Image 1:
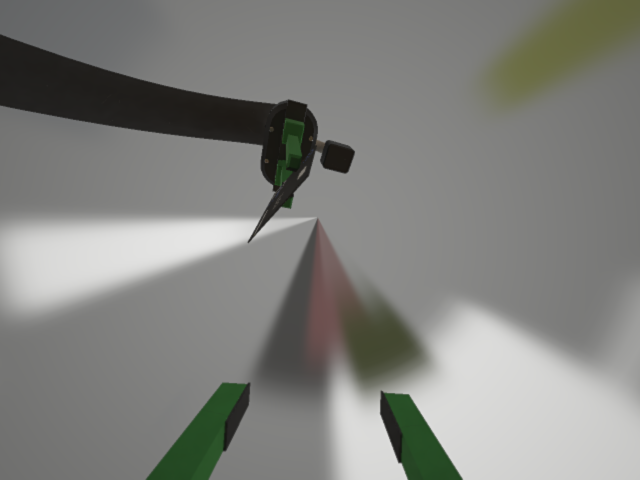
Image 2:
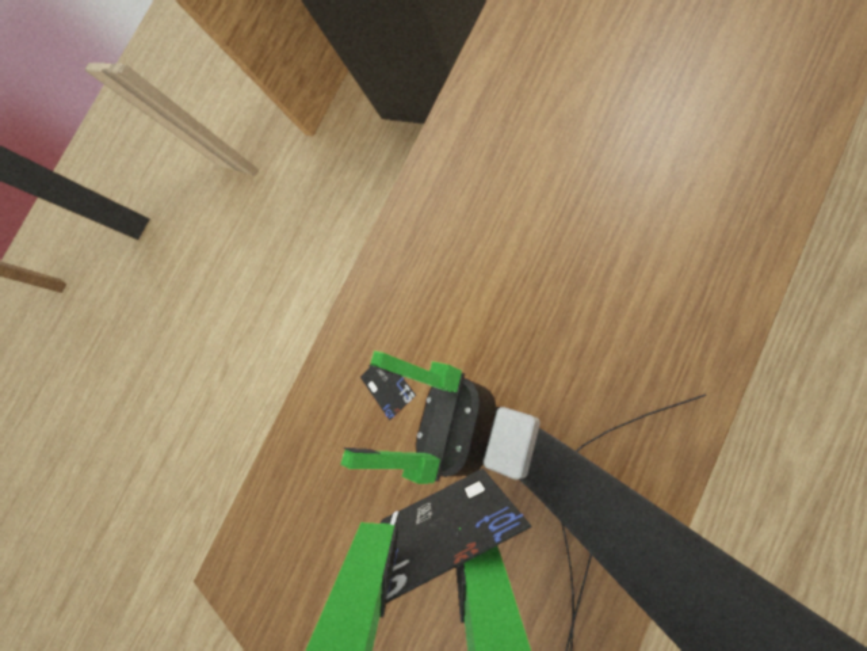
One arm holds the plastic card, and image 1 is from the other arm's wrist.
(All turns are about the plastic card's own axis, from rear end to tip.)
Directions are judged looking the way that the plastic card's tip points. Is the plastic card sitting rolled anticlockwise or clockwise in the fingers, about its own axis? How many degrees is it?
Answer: 28° anticlockwise
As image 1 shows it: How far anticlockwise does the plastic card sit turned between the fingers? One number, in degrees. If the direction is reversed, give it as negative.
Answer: -28
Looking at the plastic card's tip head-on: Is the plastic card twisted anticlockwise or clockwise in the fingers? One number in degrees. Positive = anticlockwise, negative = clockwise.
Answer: -28
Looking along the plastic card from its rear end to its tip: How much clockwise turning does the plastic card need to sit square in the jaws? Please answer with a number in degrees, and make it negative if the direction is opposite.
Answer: +28
